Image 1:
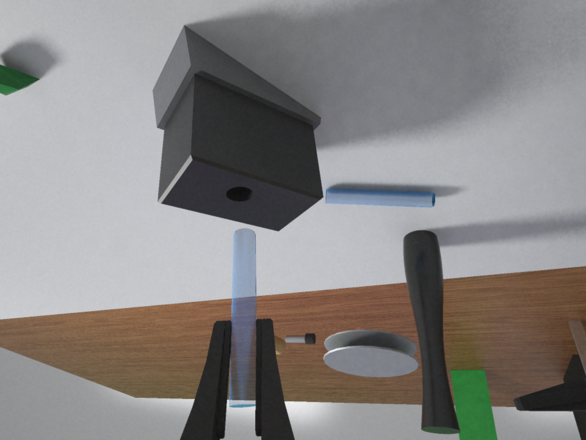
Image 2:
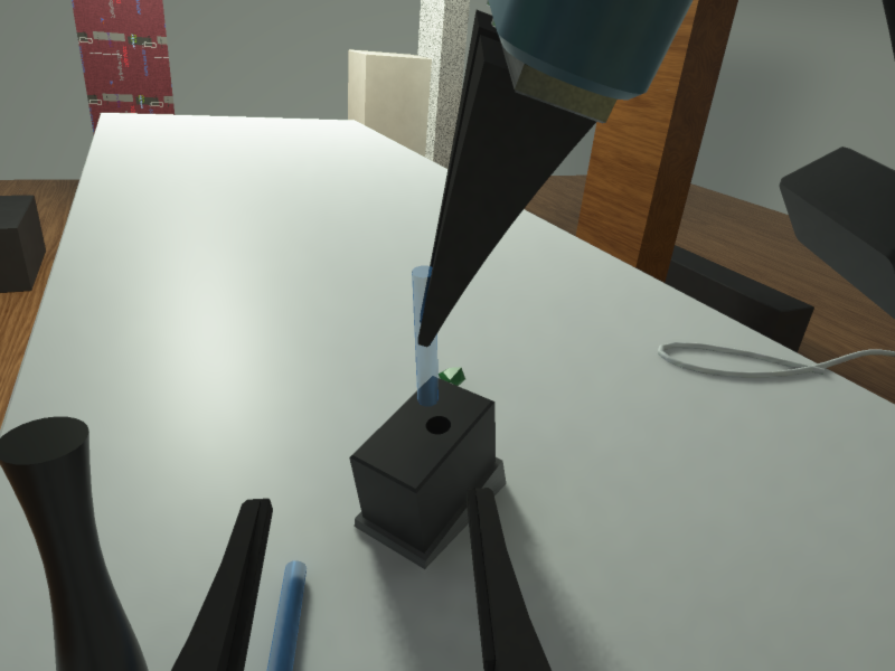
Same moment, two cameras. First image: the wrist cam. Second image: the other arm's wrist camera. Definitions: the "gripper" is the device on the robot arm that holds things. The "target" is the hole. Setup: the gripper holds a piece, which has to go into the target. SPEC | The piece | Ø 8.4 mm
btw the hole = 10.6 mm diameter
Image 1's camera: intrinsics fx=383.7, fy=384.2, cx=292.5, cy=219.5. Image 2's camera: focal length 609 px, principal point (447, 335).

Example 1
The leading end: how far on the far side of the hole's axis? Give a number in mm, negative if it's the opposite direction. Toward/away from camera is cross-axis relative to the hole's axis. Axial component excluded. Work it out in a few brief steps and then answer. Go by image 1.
Image 1: leading end at (244, 233), hole at (239, 194)
Image 2: leading end at (428, 400), hole at (438, 425)
Let g be the gap along the axis, d the offset away from image 1's camera, and s the offset to the right in image 1
s ≈ 1.4 mm
In image 1 it looks 14.8 mm out along the axis: 0.84 g + 0.54 d = 14.8
In image 2 it looks -3.3 mm across the axis (right is positive): -0.99 d - 0.16 s = -3.3
Solving: g = 15.6 mm, d = 3.1 mm
Answer: 3.1

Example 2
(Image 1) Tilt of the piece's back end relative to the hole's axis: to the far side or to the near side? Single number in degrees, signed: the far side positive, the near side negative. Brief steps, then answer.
If it were straight, the piece would be seen about 63° from end-on
It's seen about 60° from end-on
Its back end leans 63 - 60 = 3° to the near side, so its leading end points to the far side
Answer: -3

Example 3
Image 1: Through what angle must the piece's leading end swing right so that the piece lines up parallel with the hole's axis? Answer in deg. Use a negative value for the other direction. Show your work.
Leading end at (244, 233)
50 mm back along its center line: (243, 372)
If it were straight, that would be at (249, 373)
The difference has a component of 5.8 px left
At about 3.2 px/mm, that's 5.8 / 3.2 = 1.8 mm
Its back end leans asin(1.8 / 50) = 2° that way, so its leading end points right
Answer: -2
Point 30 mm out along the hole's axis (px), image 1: (241, 265)
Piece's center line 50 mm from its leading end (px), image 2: (424, 294)
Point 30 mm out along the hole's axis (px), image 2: (433, 371)
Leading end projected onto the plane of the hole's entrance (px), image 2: (430, 427)
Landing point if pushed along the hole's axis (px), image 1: (243, 198)

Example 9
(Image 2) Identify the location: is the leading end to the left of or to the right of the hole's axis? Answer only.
Left

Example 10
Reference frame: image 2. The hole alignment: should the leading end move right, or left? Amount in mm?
Right, 3.3 mm

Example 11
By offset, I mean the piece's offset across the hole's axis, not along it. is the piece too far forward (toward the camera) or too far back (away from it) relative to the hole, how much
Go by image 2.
too far forward, 0.9 mm

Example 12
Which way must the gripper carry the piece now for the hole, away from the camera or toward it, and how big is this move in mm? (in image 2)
Away from the camera, 0.9 mm.
